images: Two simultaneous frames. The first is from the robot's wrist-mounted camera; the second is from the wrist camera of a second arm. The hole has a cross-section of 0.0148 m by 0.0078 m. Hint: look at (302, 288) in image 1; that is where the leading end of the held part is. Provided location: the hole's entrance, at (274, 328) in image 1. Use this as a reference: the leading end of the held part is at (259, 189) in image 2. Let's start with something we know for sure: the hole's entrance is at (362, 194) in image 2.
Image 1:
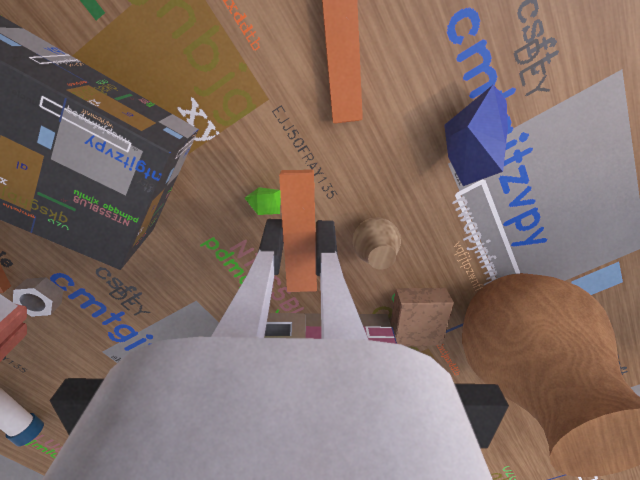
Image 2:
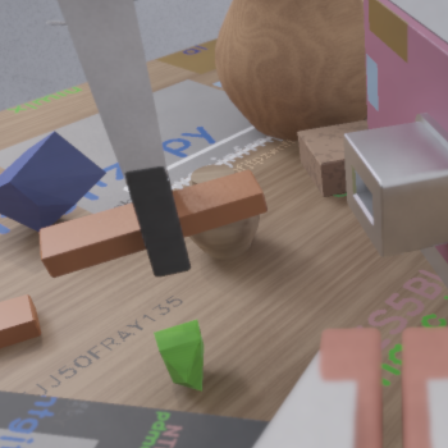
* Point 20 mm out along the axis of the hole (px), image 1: (273, 295)
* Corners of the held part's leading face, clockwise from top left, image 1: (289, 285), (315, 285), (315, 291), (288, 292)
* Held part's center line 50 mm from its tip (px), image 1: (297, 178)
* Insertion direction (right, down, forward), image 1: [-0.04, 0.87, 0.50]
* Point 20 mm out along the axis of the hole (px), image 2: (286, 209)
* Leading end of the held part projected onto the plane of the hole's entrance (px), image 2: (347, 173)
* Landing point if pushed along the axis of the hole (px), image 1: (301, 328)

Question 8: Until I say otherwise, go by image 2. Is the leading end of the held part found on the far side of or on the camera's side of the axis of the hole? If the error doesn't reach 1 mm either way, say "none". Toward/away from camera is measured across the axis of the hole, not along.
Far side

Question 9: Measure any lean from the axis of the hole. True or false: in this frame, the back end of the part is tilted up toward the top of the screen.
False

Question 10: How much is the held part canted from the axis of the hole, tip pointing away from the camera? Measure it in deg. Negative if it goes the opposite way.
0

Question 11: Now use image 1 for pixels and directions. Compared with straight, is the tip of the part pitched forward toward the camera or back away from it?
The tip is pitched forward toward the camera.

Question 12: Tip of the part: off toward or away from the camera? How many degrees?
Toward, 6°
